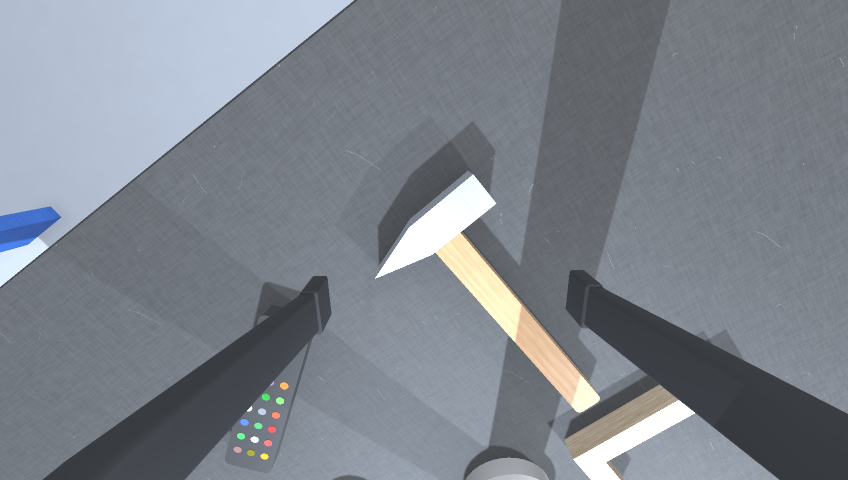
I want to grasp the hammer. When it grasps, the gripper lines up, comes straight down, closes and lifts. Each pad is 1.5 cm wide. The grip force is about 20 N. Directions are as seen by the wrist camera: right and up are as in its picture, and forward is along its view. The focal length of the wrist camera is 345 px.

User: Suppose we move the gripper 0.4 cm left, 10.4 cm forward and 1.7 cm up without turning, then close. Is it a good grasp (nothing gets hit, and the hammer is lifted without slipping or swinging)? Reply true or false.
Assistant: true
